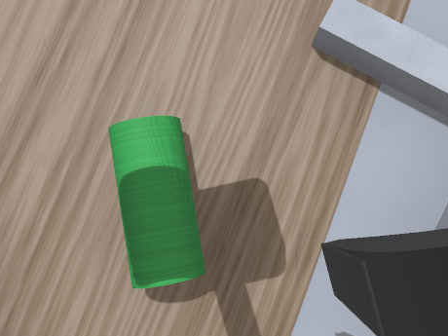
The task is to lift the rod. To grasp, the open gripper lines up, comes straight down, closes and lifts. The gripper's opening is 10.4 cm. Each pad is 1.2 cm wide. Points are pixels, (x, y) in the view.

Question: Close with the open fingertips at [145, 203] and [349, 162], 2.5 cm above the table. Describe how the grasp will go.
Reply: A finger hits the rod on the way in.
